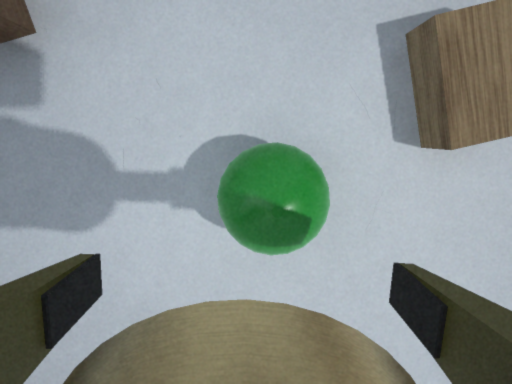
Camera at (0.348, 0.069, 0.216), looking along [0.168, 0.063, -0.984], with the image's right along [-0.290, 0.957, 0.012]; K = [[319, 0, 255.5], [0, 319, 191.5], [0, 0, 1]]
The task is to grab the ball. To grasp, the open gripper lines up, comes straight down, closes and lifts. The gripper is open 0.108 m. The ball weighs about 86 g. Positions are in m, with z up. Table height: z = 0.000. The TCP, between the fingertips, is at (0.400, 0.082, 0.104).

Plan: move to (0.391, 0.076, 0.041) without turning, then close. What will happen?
It's held firmly, and lifts cleanly.
